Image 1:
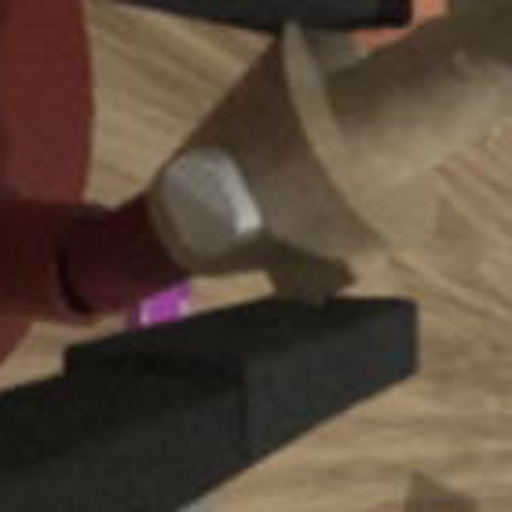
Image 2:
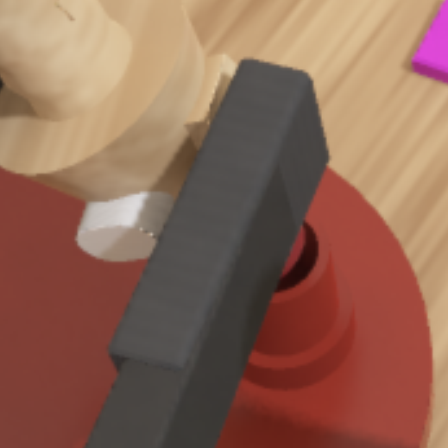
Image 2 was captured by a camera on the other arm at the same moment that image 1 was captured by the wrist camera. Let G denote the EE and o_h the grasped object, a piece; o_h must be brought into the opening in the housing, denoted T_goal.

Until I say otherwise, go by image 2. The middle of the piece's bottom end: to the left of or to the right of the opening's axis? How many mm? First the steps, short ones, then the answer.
Tip at [267, 250], opening at [270, 250]
Gap along the axis ≈ 2.9 mm
Pushed straight in, it lands at [269, 260]
Its miss has a component of 3.0 px to the left
Scale that way ≈ 7.05 px/mm
Offset = 3.0 / 7.05 = 0.4 mm
Final answer: 0.4 mm left
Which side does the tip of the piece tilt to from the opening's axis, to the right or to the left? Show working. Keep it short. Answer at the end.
Tip at [267, 250]
50 mm back along its center line: [47, 37]
If it were straight, that would be at [219, 44]
The difference has a component of 171.0 px to the left
At about 8.44 px/mm, that's 171.0 / 8.44 = 20.3 mm
Its back end leans asin(20.3 / 50) = 24° that way, so its tip points to the right
Final answer: Right
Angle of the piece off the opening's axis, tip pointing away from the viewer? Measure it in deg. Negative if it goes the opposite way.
-13
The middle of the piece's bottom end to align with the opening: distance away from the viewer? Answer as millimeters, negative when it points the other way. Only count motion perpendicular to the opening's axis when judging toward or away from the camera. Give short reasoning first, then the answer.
Image 2: tip at [267, 250], opening at [270, 250]
Image 1: tip at [100, 270], opening at [89, 264]
Let g be the gap along the axis, d the offset away from image 2's camera, and s the offset to the right in image 2
s ≈ -0.4 mm
In image 2 it looks 0.1 mm out along the axis: 0.5 g + 0.87 d = 0.1
In image 1 it looks 1.5 mm out along the axis: 0.8 g + 0.46 d + 0.39 s = 1.5
Solving: g = 3.0 mm, d = -1.6 mm
Final answer: +1.6
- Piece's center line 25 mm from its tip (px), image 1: [245, 192]
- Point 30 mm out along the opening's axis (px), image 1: [287, 281]
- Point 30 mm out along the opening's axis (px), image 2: [244, 137]
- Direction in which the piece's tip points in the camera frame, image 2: [0.47, 0.54, 0.70]
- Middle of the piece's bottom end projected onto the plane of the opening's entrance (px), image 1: [82, 269]
